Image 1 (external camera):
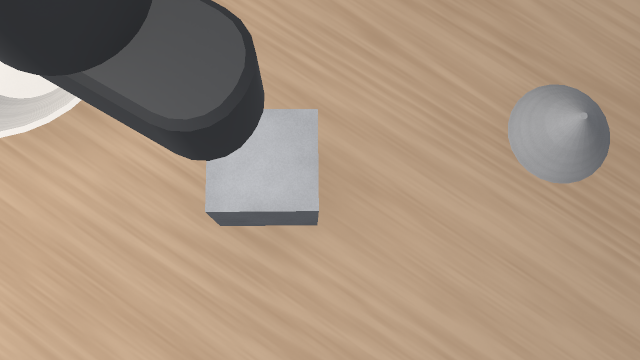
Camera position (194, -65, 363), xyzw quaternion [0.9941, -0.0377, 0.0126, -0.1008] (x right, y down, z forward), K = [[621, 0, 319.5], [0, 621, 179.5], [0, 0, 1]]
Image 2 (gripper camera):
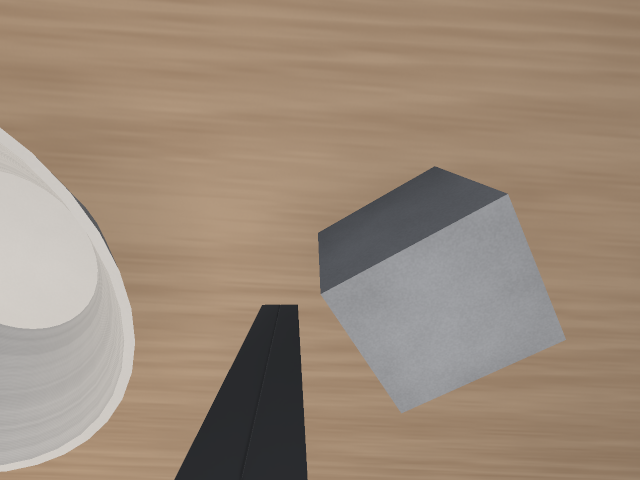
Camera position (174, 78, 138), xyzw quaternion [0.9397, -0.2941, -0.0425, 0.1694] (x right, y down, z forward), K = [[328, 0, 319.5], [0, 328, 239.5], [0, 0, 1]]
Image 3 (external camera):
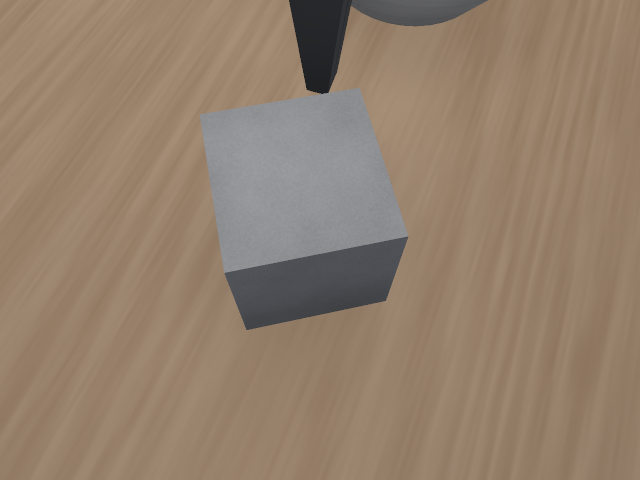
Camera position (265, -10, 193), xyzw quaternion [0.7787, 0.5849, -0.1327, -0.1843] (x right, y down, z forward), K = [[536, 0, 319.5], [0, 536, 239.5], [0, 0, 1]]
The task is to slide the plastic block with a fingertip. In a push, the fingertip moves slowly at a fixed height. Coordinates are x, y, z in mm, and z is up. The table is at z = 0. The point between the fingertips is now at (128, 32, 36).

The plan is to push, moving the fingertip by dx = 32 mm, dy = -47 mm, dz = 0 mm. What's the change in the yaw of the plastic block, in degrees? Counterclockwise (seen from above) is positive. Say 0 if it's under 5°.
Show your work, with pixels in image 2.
The push goes from (280, 312) to (421, 356).
In image 2, it goes mostly right.
The center of mass is at (419, 276). Projected to the push's height, it's at (427, 288).
The push's line passes below the center of mass.
Pushing right, below the center of mass, turns it counterclockwise.
Answer: 30
